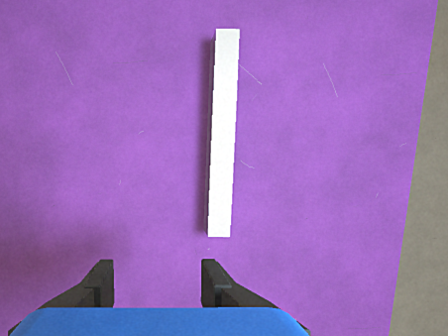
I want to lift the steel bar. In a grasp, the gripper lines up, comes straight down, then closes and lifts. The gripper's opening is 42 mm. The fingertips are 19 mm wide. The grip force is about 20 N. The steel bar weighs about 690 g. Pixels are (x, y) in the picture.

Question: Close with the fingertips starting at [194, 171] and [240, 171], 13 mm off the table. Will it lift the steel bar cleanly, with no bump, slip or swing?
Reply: Yes
